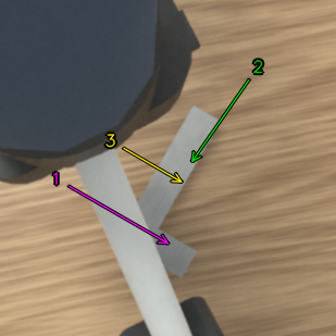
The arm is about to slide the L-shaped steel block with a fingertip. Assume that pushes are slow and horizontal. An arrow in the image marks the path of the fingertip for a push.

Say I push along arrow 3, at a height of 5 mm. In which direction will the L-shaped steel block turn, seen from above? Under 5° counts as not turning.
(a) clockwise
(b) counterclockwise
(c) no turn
a

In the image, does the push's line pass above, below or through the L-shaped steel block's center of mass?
Above it

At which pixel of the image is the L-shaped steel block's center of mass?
[168, 197]

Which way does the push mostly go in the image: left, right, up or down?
right
